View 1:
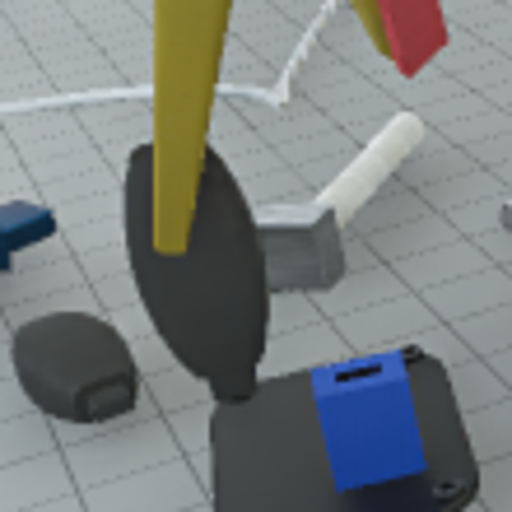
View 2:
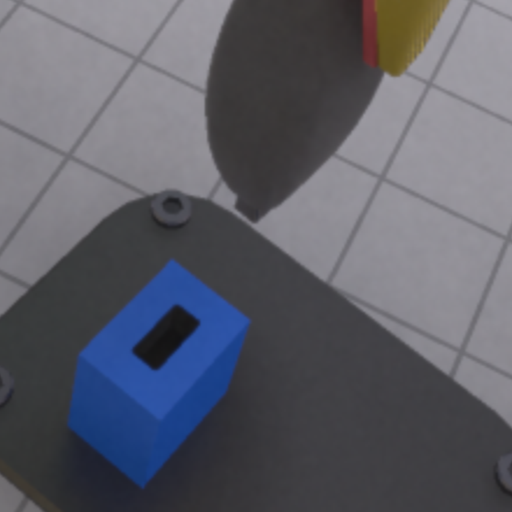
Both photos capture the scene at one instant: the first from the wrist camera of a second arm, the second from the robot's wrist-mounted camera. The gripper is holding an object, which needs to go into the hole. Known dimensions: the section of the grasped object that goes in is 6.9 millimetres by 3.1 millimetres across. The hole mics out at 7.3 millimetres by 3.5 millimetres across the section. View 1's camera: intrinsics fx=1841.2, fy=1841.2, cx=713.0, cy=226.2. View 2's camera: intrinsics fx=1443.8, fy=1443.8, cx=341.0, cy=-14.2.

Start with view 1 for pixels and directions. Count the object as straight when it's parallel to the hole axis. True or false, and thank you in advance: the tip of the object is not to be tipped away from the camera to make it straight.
True
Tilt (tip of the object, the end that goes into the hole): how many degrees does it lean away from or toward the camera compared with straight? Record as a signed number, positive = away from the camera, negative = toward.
1.8°
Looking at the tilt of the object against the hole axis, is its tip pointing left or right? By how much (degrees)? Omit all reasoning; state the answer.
Right, 1.6°
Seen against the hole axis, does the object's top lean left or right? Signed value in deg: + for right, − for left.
-1.6
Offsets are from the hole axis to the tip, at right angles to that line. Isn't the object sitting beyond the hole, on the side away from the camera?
No
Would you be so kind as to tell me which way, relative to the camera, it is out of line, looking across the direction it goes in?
Toward the camera
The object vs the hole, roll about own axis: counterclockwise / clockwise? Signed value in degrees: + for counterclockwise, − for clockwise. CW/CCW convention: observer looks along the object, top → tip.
-2.9
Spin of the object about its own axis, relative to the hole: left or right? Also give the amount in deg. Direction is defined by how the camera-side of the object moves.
Left, 2.9°
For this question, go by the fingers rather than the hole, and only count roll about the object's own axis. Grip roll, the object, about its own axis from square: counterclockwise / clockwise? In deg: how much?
0.0°
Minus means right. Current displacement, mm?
18 mm
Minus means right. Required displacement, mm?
-18 mm
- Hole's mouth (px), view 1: (358, 373)
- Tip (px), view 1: (236, 393)
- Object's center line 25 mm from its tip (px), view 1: (195, 248)
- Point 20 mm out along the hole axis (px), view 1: (332, 257)
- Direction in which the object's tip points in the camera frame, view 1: [0.13, 0.89, 0.43]
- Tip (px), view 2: (264, 198)
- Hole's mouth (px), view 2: (166, 336)
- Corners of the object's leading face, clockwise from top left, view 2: (232, 208), (273, 171), (295, 188), (254, 226)
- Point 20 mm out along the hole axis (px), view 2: (192, 233)
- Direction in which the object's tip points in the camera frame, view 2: [-0.20, 0.68, 0.71]
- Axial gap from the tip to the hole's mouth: 2 mm
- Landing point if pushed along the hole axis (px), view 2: (260, 209)
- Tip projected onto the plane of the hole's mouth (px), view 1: (240, 406)
